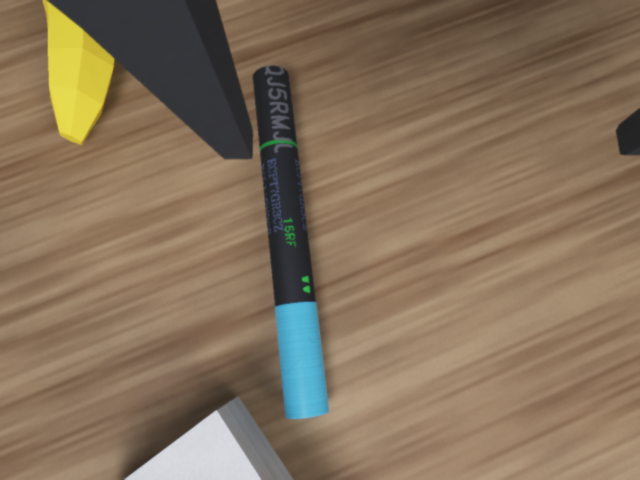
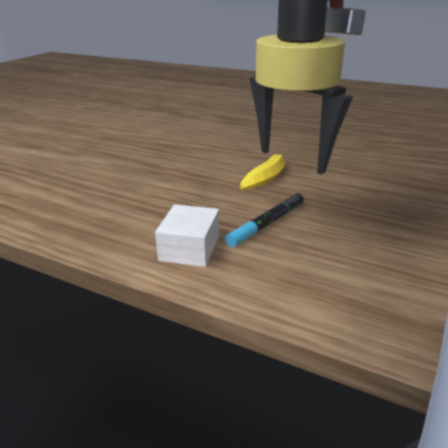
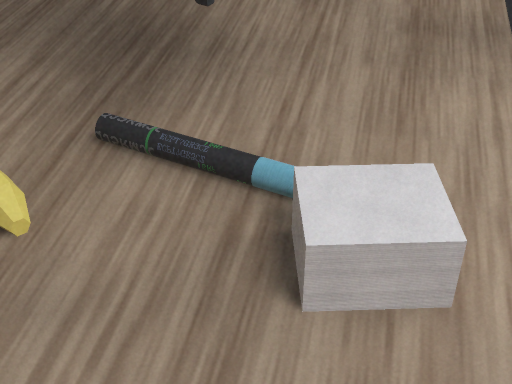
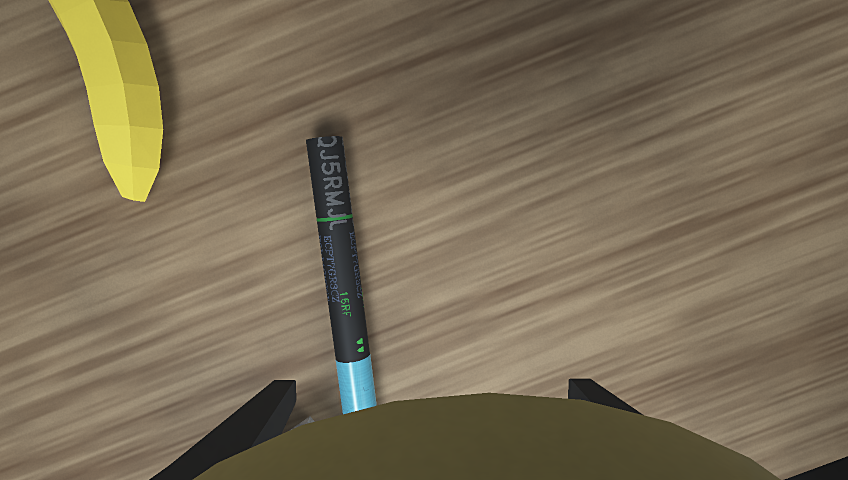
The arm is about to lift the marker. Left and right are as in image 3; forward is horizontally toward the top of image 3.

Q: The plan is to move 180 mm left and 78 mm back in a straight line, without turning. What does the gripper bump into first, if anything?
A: Nothing
